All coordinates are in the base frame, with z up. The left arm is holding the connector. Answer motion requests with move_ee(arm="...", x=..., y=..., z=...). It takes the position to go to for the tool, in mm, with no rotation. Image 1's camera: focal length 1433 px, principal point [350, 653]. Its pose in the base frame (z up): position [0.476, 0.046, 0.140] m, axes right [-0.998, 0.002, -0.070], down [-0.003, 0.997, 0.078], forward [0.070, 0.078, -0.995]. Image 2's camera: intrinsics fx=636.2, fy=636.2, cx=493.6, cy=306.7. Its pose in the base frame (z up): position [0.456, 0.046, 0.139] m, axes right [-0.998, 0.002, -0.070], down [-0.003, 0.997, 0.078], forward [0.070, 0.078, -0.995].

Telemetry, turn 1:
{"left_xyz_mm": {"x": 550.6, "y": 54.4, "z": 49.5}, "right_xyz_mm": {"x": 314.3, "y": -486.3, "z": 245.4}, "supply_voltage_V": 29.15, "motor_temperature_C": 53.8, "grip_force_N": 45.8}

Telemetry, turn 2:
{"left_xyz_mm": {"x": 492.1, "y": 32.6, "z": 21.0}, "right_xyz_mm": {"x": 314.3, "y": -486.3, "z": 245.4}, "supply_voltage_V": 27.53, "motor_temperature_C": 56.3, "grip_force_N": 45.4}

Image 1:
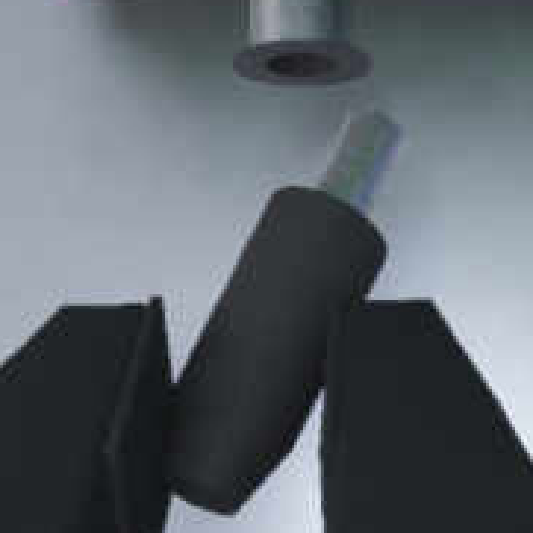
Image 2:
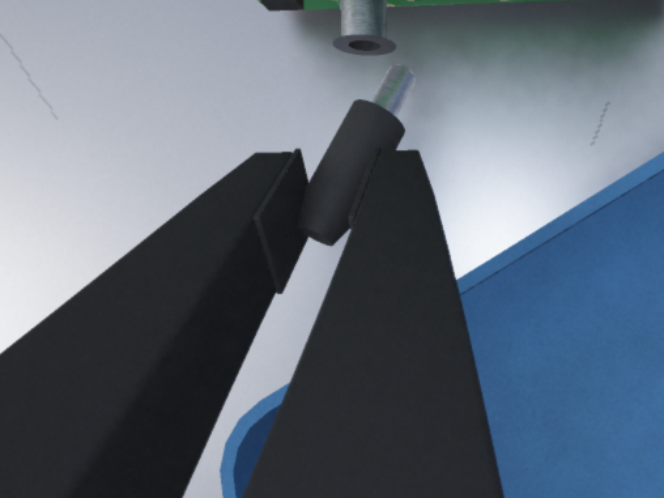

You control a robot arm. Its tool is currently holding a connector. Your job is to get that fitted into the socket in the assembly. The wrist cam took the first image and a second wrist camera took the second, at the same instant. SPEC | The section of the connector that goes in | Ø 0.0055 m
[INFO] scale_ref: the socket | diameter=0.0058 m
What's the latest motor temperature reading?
56.3 C
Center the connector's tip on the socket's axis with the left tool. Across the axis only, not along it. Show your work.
Now at {"x": 492.1, "y": 32.6, "z": 21.0}
Move by {"x": 6.2, "y": 0.0, "z": 5.3}
x: 492.1 + 6.2 = 498.3
y: 32.6 + 0.0 = 32.6
z: 21.0 + 5.3 = 26.3
Answer: move_ee(arm="left", x=498.3, y=32.6, z=26.3)
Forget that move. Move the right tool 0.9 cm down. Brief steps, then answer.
Now at {"x": 314.3, "y": -486.3, "z": 245.4}
Move by {"x": 0.0, "y": 0.0, "z": -9.0}
x: 314.3 + 0.0 = 314.3
y: -486.3 + 0.0 = -486.3
z: 245.4 - 9.0 = 236.4
Answer: move_ee(arm="right", x=314.3, y=-486.3, z=236.4)
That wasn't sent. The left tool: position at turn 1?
{"x": 550.6, "y": 54.4, "z": 49.5}
